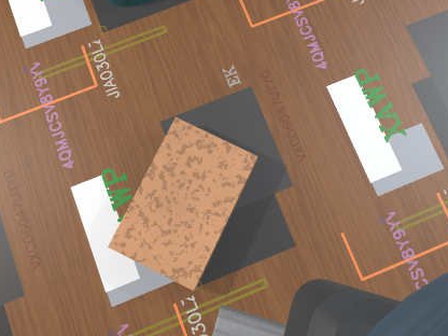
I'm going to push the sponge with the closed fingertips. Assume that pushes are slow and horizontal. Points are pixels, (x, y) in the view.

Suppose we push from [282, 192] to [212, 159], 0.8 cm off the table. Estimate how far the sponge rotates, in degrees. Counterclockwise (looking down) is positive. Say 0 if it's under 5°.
31
